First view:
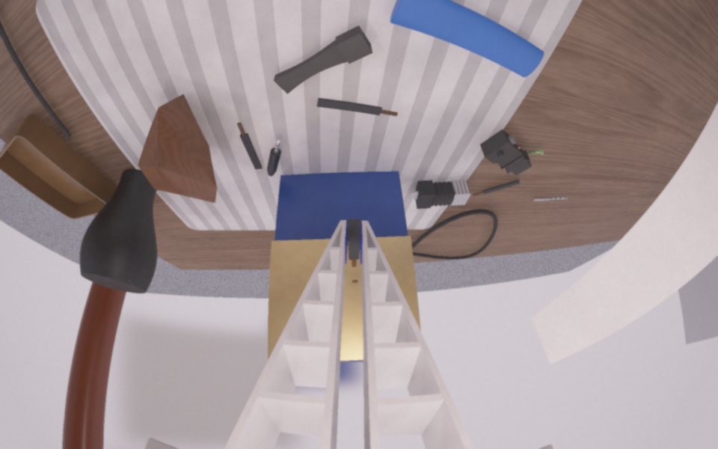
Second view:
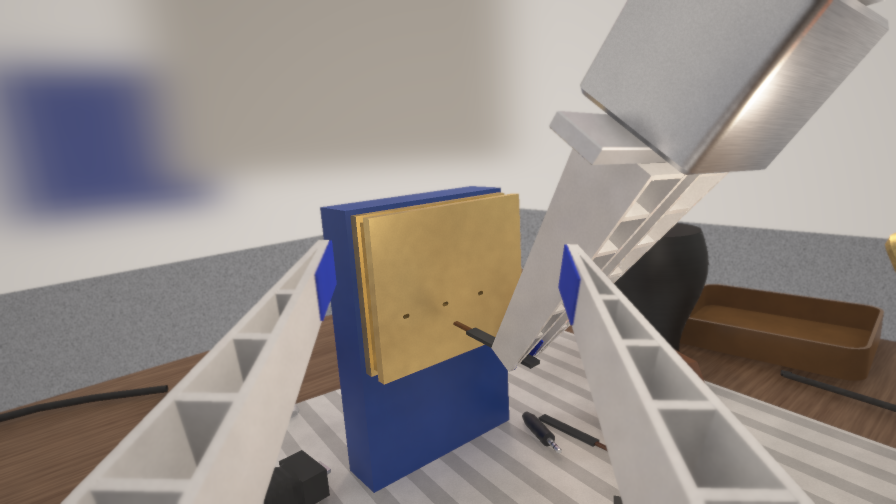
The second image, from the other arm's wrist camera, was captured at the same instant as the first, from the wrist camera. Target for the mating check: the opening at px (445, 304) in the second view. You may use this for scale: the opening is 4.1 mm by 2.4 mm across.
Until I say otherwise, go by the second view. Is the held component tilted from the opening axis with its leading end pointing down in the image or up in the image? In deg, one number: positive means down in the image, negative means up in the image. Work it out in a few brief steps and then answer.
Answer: Leading end at (455, 322)
50 mm back along its center line: (522, 357)
If it were straight, that would be at (521, 347)
The difference has a component of 9.6 px down in the image
At about 2.08 px/mm, that's 9.6 / 2.08 = 4.6 mm
Its rear end leans asin(4.6 / 50) = 5° that way, so its leading end points up in the image
=> -5
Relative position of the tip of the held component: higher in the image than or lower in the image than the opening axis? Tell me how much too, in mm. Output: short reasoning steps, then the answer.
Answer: Leading end at (455, 322), opening at (445, 304)
Gap along the axis ≈ 7.5 mm
Pushed straight in, it lands at (447, 319)
Its miss has a component of 14.4 px down in the image
Scale that way ≈ 1.77 px/mm
Offset = 14.4 / 1.77 = 8.1 mm
=> Lower, 8.1 mm
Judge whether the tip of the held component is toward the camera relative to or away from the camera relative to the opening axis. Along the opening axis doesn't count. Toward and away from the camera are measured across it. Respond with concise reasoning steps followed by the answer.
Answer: The second view: leading end at (455, 322), opening at (445, 304)
The first view: leading end at (353, 265), opening at (354, 281)
Let g be the gap along the axis, d the offset away from the second view's camera, and s the offset downward in the second view
s ≈ 8.1 mm
In the second view it looks 8.6 mm out along the axis: 0.66 g + 0.75 d - 0.02 s = 8.6
In the first view it looks -1.5 mm across the axis (right is positive): -0.92 d + 0.38 s = -1.5
Solving: g = 7.6 mm, d = 5.0 mm
=> Away
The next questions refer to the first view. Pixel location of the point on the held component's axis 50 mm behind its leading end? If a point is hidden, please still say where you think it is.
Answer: (353, 229)
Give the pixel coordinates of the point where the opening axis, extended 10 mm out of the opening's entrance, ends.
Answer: (355, 278)
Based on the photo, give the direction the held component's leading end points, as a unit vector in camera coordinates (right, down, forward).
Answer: [0.00, 0.52, 0.86]
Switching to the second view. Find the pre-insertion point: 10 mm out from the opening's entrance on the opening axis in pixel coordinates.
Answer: (456, 307)
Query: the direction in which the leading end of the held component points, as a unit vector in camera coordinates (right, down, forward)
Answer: [-0.64, -0.24, 0.73]
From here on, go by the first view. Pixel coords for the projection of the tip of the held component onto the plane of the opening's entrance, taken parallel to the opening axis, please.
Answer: (353, 268)
